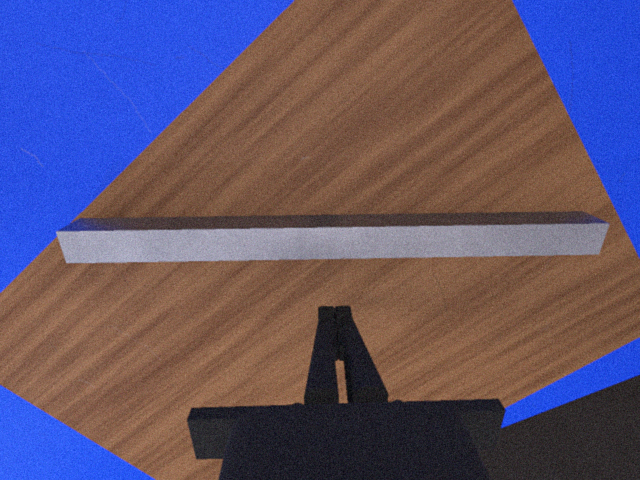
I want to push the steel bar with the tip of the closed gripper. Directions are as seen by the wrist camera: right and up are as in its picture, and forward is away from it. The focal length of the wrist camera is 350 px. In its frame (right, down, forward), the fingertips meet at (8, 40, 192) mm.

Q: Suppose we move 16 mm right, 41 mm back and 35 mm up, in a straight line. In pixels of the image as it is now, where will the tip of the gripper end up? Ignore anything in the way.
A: (376, 250)

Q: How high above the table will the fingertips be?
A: 36 mm

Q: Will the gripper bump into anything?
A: No.

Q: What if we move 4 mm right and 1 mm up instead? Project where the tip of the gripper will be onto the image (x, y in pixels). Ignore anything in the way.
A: (340, 311)

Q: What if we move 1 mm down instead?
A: (334, 314)

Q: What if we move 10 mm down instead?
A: (334, 330)

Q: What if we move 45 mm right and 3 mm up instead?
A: (416, 307)

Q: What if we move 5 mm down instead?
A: (334, 321)
